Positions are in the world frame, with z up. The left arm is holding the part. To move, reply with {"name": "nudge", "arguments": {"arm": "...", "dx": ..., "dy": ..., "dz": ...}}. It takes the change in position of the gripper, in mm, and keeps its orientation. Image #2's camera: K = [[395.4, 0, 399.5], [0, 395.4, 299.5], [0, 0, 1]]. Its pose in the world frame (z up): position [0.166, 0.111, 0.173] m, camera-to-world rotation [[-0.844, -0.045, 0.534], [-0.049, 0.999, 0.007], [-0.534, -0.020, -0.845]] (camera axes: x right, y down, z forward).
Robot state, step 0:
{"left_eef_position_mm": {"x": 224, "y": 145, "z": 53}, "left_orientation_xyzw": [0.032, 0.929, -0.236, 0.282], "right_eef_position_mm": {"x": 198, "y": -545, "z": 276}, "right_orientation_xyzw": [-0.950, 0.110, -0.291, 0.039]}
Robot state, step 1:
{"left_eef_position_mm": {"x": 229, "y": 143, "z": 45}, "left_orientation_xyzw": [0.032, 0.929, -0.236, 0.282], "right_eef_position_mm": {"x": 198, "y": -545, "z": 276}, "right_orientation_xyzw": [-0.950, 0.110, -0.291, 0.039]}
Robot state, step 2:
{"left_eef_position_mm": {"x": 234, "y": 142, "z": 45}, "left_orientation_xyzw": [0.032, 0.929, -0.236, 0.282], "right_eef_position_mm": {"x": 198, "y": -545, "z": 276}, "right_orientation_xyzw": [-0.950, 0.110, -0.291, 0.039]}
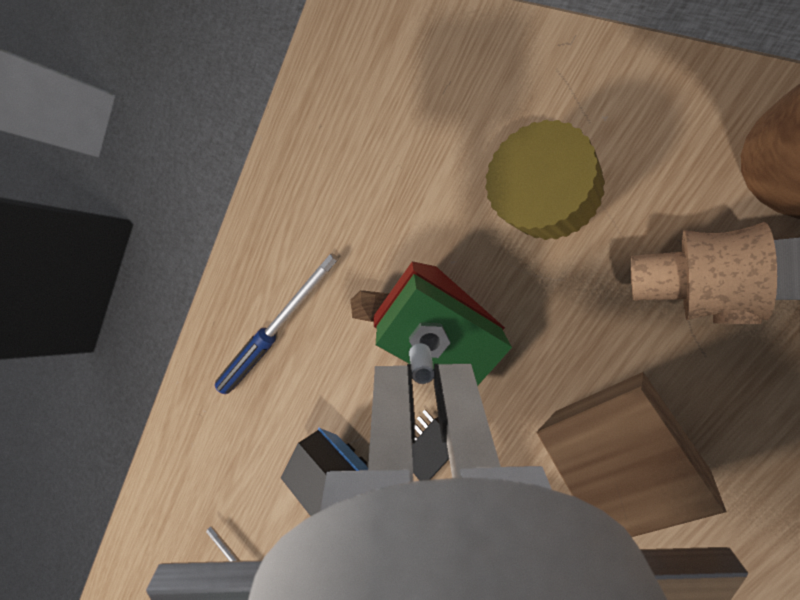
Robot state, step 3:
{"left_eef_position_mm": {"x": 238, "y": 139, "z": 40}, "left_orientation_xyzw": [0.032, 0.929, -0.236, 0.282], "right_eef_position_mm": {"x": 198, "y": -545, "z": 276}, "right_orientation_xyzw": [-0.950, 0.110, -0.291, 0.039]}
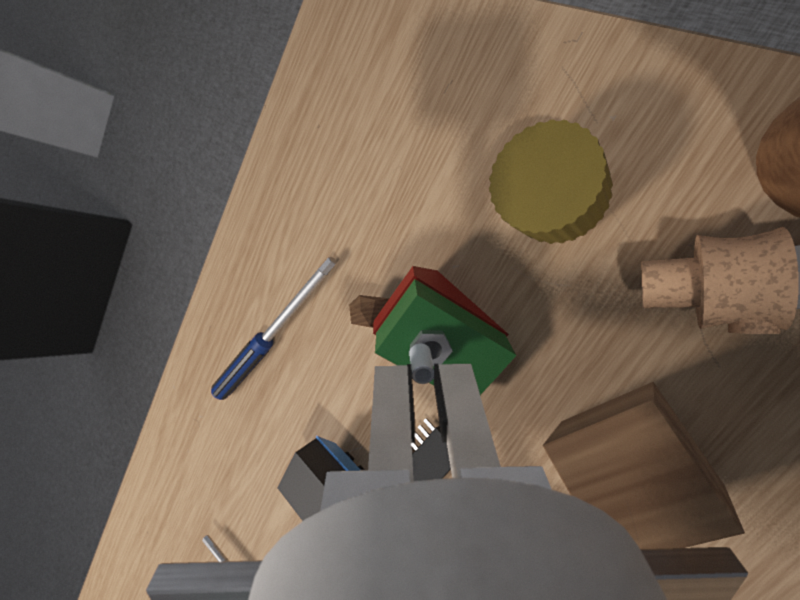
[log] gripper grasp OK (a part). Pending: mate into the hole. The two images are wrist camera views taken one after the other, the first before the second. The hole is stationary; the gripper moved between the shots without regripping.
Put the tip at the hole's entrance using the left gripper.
{"name": "nudge", "arguments": {"arm": "left", "dx": -3, "dy": -1, "dz": -4}}
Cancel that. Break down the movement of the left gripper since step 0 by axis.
{"x": 14, "y": -6, "z": -13}
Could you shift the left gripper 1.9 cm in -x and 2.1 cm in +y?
{"name": "nudge", "arguments": {"arm": "left", "dx": -19, "dy": 21, "dz": 0}}
